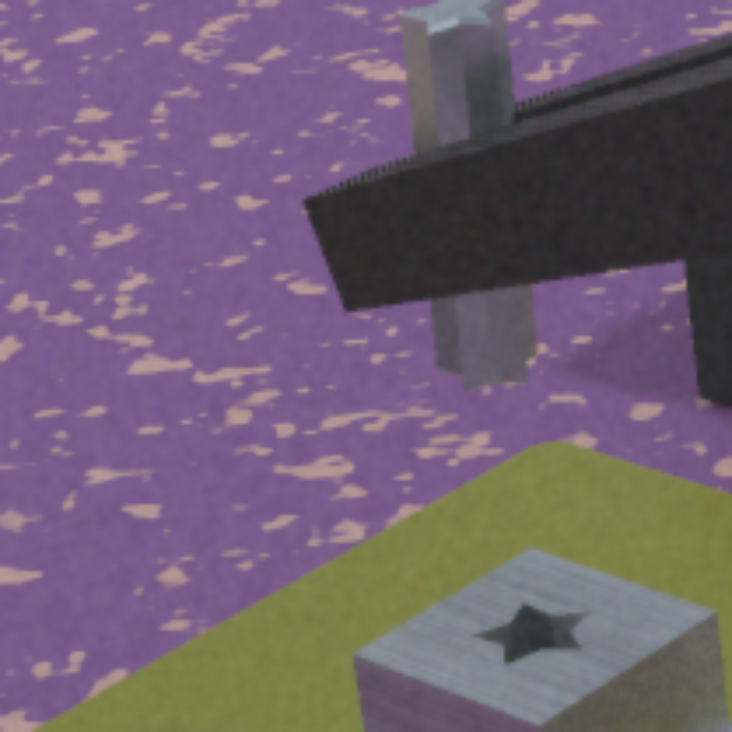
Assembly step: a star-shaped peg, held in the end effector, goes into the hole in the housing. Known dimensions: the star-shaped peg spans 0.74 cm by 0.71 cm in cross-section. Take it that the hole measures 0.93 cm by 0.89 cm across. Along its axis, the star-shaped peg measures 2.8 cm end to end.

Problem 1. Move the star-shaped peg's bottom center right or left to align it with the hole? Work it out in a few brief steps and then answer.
Bottom at (490, 372), hole at (535, 632)
Gap along the axis ≈ 22.2 mm
Pushed straight in, it lands at (526, 642)
Its miss has a component of 10.0 px left
Scale that way ≈ 13.51 px/mm
Offset = 10.0 / 13.51 = 0.7 mm
Answer: right
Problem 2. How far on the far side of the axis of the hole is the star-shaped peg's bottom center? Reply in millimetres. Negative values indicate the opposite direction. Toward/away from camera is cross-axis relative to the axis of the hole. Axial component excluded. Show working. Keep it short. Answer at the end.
Bottom at (490, 372), hole at (535, 632)
Gap along the axis ≈ 22.2 mm
Pushed straight in, it lands at (526, 642)
Its miss has a component of 8.7 px towards the camera
Scale that way ≈ 6.51 px/mm
Offset = 8.7 / 6.51 = 1.3 mm
Answer: -1.3
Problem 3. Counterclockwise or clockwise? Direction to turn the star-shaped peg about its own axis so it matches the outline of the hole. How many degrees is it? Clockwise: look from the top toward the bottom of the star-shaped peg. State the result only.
1 degree counterclockwise
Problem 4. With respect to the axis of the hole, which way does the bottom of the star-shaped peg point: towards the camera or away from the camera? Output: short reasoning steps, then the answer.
If it were straight, the star-shaped peg would be seen about 65° from end-on
It's seen about 63° from end-on
Its top leans 65 - 63 = 2° towards the camera, so its bottom points away from the camera
Answer: away
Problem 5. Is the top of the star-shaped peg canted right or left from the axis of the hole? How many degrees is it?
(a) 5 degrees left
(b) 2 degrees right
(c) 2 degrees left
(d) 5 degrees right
b
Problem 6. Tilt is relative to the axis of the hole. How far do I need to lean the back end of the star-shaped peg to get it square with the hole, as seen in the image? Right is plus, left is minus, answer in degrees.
-2°
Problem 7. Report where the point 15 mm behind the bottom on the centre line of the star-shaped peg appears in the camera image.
(471, 184)
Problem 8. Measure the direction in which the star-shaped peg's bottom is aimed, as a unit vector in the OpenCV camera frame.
[0.05, 0.93, 0.35]
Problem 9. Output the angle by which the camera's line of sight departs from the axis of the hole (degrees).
62
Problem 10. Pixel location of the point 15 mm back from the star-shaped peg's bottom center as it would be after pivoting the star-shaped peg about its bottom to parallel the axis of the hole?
(465, 182)
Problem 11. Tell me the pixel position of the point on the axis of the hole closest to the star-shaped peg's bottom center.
(499, 363)
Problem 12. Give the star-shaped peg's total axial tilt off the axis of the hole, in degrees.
3
